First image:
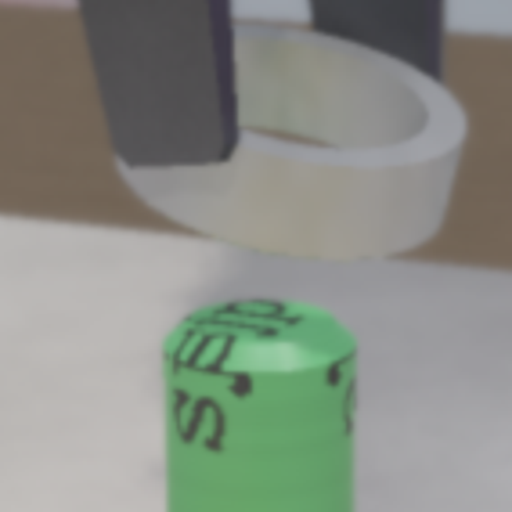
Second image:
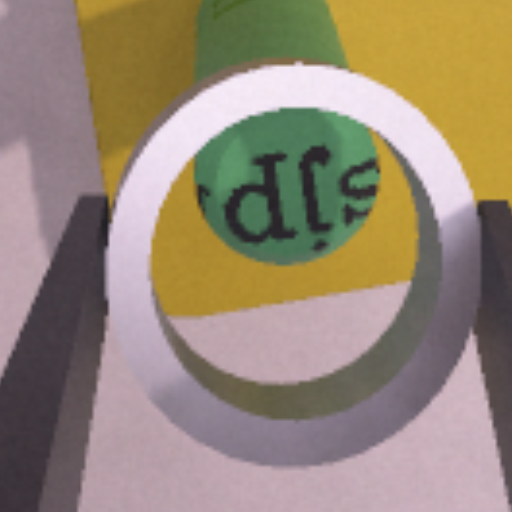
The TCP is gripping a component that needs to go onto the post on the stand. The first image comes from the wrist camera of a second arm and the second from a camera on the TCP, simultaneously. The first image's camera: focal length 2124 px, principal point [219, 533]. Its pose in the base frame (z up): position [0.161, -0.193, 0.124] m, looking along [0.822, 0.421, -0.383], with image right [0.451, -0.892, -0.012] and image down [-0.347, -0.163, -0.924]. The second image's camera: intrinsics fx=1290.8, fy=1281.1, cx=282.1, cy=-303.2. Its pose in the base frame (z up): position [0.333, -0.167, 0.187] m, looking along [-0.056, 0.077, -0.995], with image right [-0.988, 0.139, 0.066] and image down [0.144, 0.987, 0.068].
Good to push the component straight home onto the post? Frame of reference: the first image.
No. Swing the component's back end 11° left and 11° away from the camera, pivoting on its leading end. Shift the component 1.9 mm left. Then push it straight on.
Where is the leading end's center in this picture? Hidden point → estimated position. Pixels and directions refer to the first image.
[279, 182]
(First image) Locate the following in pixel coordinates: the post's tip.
[259, 321]
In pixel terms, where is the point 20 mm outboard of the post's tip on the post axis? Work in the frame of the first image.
[258, 105]
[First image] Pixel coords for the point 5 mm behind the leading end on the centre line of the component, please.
[290, 131]
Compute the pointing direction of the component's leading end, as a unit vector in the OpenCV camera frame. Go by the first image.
[-0.18, 0.82, 0.55]
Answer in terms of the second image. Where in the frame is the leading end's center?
[284, 236]
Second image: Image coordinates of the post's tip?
[288, 185]
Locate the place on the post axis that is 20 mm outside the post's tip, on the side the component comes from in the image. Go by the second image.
[306, 295]
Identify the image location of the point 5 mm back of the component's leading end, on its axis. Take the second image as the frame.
[291, 249]
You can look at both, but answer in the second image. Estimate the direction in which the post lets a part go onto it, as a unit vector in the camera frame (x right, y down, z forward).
[-0.07, -0.07, 1.00]
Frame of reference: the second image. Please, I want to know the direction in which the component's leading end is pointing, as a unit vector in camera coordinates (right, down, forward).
[-0.12, 0.20, 0.97]
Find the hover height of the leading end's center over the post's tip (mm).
13.0 mm
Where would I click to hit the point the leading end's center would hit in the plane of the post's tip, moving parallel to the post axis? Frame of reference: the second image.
[275, 171]
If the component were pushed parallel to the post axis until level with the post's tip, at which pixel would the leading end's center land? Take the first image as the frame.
[280, 320]
